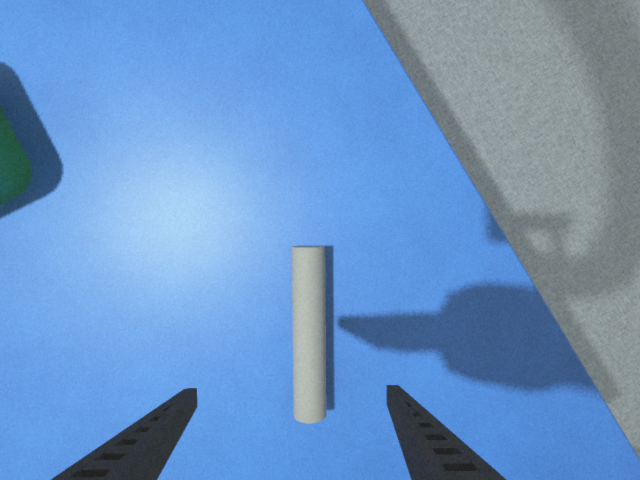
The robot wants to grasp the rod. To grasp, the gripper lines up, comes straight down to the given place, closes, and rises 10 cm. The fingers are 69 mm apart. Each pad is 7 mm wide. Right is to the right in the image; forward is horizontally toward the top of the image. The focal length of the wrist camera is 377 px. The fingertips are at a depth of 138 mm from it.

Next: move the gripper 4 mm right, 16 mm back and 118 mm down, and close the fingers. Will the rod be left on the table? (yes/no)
yes
